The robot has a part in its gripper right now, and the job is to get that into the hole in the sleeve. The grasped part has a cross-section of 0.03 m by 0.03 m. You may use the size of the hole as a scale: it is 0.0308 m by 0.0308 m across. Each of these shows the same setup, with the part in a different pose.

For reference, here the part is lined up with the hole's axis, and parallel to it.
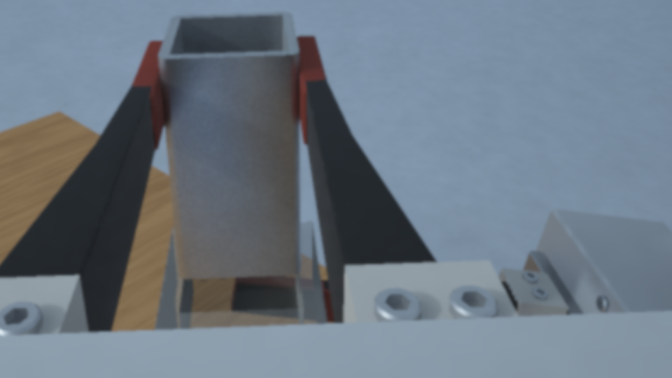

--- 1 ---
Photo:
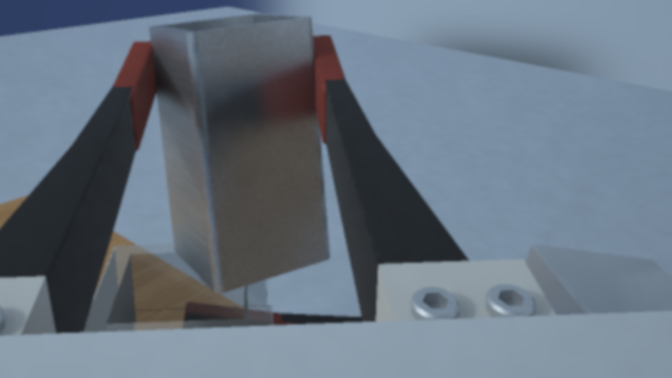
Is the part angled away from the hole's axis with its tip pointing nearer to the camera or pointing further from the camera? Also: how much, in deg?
nearer, 5 deg
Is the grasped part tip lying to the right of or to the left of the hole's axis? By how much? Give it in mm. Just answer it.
right, 16.9 mm
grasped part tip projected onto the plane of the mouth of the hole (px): (250, 277)

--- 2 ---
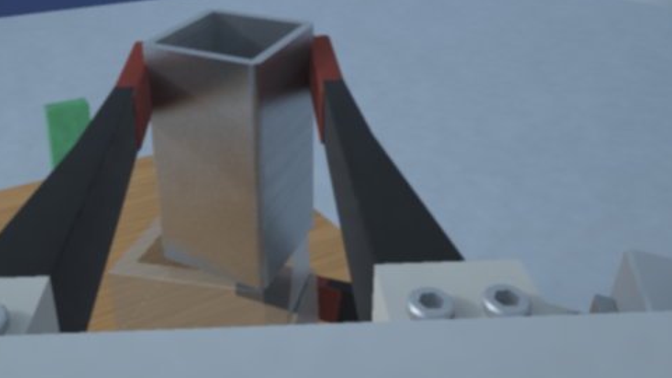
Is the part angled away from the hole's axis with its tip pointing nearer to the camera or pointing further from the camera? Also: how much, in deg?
further, 6 deg
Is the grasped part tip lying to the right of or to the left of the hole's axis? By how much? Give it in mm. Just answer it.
right, 7.1 mm
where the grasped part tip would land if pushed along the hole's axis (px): (241, 246)

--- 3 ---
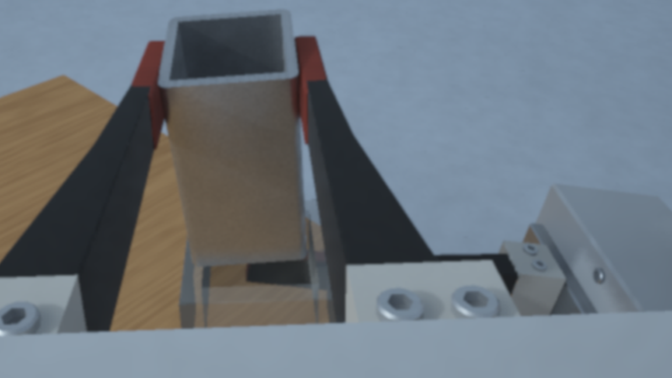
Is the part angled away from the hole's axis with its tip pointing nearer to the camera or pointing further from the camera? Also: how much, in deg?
further, 8 deg
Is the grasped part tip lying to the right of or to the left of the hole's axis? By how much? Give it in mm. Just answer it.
left, 2.5 mm
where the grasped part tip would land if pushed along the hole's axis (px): (250, 245)

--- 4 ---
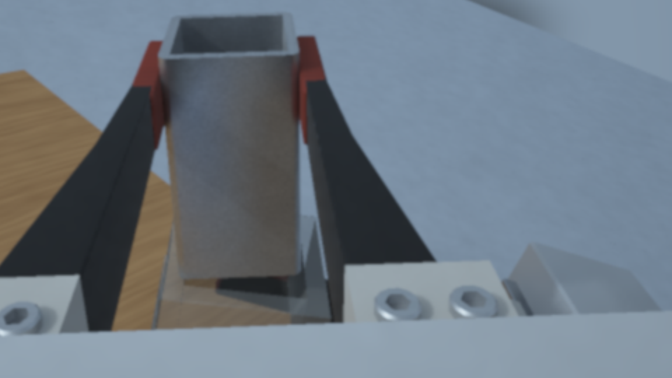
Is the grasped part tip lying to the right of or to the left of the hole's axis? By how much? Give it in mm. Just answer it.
left, 2.2 mm
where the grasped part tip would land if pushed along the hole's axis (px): (237, 254)

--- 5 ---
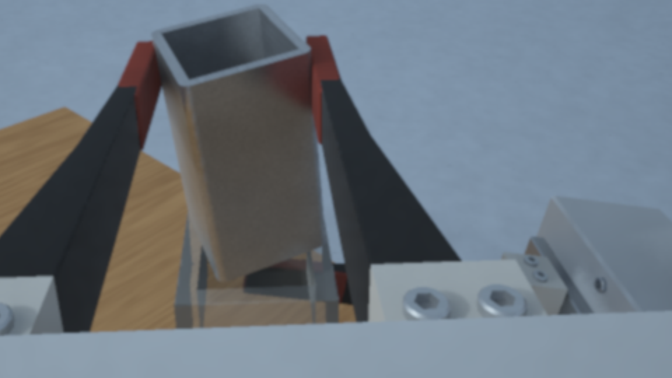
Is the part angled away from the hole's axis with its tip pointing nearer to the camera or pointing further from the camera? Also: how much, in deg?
further, 7 deg
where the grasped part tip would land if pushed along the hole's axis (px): (255, 255)

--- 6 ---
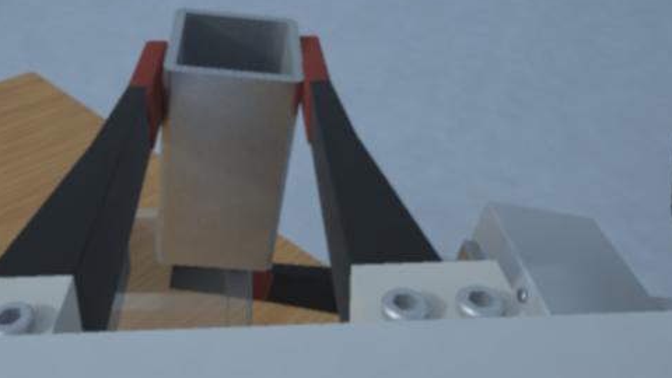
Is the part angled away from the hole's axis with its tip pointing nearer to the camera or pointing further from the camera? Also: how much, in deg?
further, 6 deg
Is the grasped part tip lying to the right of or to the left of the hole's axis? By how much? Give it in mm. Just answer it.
right, 11.9 mm
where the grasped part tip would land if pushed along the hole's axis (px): (216, 253)

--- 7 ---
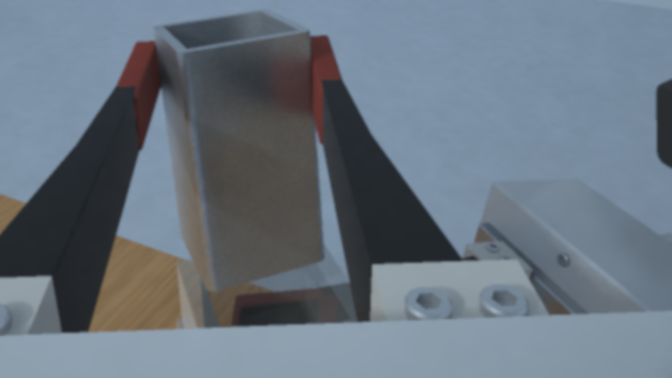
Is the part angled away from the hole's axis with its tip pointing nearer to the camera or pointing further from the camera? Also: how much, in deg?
nearer, 6 deg
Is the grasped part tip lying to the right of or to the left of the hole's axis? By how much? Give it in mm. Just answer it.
left, 5.1 mm
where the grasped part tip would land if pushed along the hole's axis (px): (251, 285)
